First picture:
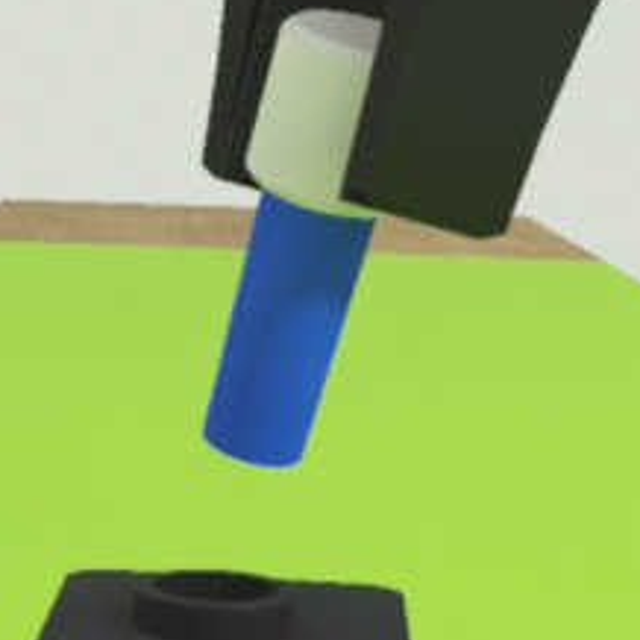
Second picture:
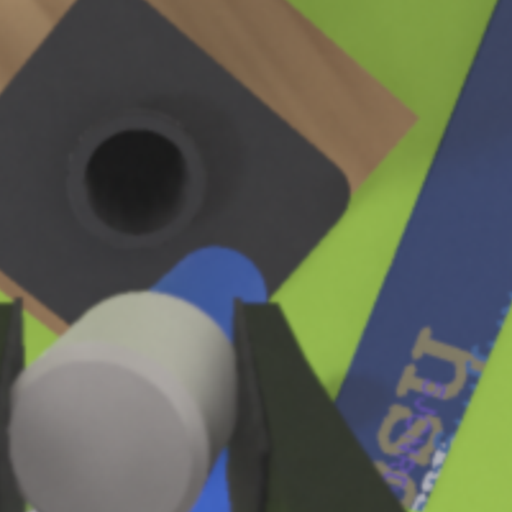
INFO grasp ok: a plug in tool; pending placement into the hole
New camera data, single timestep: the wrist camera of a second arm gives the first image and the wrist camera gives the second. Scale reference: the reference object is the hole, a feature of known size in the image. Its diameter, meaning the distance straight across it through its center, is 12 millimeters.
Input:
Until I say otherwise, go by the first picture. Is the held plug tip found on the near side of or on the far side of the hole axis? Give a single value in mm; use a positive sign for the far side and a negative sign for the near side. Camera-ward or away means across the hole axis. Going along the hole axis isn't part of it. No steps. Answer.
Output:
+12
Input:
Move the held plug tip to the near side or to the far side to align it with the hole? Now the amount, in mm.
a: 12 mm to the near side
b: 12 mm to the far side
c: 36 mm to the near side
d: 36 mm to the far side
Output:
a
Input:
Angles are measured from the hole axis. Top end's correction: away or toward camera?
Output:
away
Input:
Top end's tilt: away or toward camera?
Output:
toward
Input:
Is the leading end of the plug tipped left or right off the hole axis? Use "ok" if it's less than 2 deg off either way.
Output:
left
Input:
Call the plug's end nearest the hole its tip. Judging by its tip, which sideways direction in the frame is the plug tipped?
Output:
Left
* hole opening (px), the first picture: (214, 586)
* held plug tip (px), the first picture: (252, 443)
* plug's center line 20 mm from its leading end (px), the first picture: (304, 257)
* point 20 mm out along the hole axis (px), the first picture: (224, 378)
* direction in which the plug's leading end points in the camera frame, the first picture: [-0.20, 0.89, 0.41]
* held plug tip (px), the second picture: (217, 295)
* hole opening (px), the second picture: (137, 182)
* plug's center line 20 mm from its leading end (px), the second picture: (172, 354)
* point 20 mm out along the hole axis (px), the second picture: (146, 215)
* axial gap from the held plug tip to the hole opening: 12 mm
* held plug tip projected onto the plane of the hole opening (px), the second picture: (205, 269)
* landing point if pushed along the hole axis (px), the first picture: (246, 560)
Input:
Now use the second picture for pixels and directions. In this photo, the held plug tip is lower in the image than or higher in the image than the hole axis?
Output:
lower
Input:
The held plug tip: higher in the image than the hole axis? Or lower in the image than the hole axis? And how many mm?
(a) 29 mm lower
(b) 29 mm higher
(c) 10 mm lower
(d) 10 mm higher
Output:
c
